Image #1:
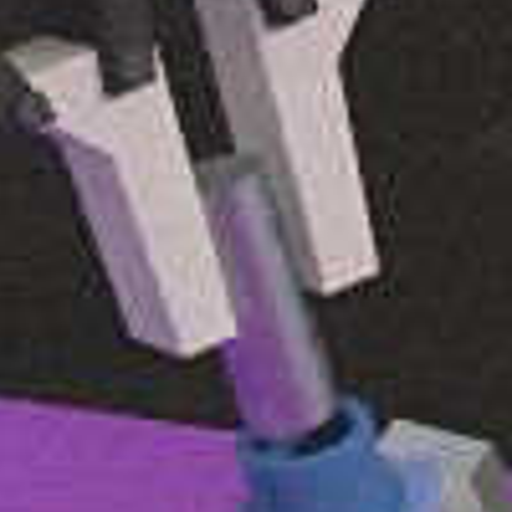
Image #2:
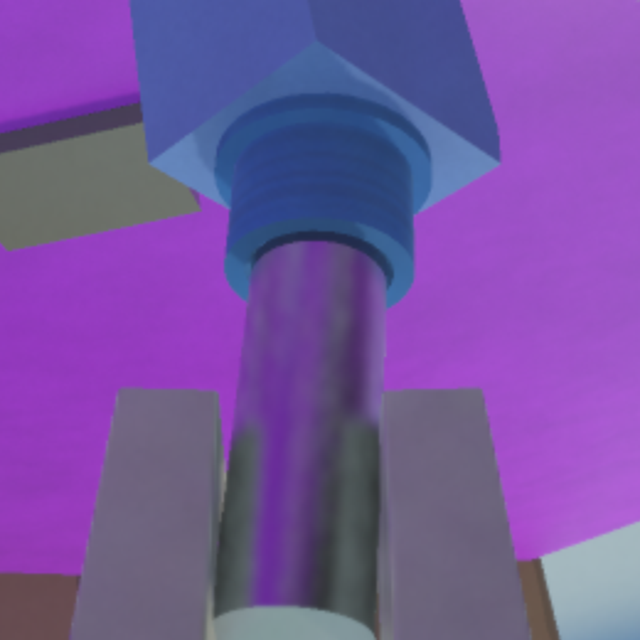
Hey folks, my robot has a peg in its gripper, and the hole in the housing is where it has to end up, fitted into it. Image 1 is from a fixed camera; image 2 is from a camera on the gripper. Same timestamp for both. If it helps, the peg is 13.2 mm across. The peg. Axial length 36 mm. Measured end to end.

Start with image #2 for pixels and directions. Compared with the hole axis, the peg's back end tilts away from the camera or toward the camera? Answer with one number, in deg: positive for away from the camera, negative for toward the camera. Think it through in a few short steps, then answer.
If it were straight, the peg would be seen about 57° from end-on
It's seen about 52° from end-on
Its back end leans 57 - 52 = 5° toward the camera, so its leading end points away from the camera
Answer: -5

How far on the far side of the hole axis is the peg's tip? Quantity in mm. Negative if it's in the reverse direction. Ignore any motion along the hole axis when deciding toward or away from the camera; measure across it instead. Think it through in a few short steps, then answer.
Image #2: leading end at [318, 284], hole at [319, 273]
Image #1: leading end at [293, 413], hole at [303, 430]
Let g be the gap along the axis, d the offset away from image #2's camera, and s the offset to the right in image #2
s ≈ -0.1 mm
In image #2 it looks 1.0 mm out along the axis: 0.83 g + 0.56 d = 1.0
In image #1 it looks 2.6 mm out along the axis: 0.88 g - 0.43 d + 0.19 s = 2.6
Solving: g = 2.2 mm, d = -1.5 mm
Answer: -1.5

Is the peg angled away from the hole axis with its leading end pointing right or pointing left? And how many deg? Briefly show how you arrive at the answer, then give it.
Leading end at [318, 284]
30 mm back along its center line: [296, 567]
If it were straight, that would be at [304, 578]
The difference has a component of 8.4 px left
At about 12.18 px/mm, that's 8.4 / 12.18 = 0.7 mm
Its back end leans asin(0.7 / 30) = 1° that way, so its leading end points right
Answer: 1° right
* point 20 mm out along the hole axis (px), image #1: [268, 303]
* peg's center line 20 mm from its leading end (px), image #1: [250, 284]
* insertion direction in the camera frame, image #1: [0.28, 0.84, 0.46]
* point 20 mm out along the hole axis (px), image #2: [311, 457]
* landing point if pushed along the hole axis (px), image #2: [319, 265]
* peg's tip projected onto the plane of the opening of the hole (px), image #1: [297, 427]

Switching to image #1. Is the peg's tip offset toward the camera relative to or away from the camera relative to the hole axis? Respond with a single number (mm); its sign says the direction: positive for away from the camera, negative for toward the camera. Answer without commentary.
1.3

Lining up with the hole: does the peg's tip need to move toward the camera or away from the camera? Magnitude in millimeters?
1.3 mm toward

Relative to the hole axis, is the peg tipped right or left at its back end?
left

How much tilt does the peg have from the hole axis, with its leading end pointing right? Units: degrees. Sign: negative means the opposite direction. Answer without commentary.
3
